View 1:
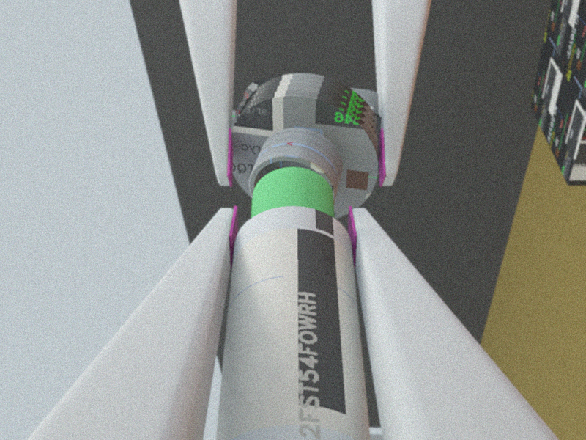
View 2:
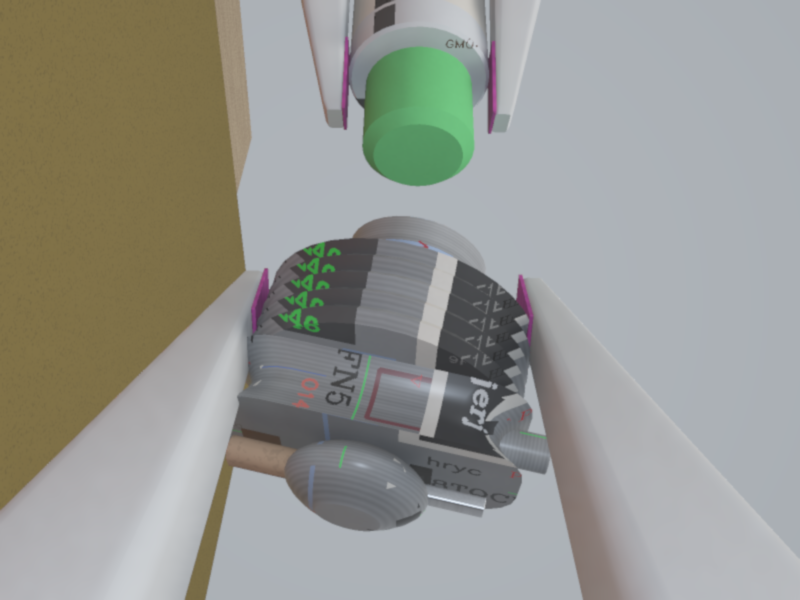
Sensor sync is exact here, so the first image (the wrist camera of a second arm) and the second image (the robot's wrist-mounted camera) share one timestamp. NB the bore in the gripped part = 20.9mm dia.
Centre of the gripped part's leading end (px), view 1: x=291, y=192
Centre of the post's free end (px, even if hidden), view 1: x=293, y=193
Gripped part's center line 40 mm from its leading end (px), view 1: x=318, y=113
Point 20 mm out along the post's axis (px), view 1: x=293, y=145
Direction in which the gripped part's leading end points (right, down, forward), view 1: [-0.21, 0.66, -0.72]
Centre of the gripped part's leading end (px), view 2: x=417, y=260
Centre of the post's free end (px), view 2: x=418, y=156
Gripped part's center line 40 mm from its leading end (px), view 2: x=359, y=473
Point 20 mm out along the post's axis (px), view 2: x=417, y=250
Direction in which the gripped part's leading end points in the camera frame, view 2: [0.23, -0.81, 0.54]
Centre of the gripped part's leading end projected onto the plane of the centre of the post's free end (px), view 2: x=417, y=198
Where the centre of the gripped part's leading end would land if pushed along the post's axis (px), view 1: x=291, y=227
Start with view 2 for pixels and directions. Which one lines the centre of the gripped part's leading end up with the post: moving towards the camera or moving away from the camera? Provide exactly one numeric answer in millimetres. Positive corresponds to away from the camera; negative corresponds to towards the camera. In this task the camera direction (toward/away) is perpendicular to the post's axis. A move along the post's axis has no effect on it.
-11.1
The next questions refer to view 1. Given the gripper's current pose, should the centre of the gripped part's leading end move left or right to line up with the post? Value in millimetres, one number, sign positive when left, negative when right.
-0.4
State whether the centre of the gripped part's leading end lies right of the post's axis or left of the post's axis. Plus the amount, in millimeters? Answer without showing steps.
Left, 0.4 mm
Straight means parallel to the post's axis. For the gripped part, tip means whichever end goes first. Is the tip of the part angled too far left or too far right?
Too far left
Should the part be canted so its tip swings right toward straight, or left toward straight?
Right
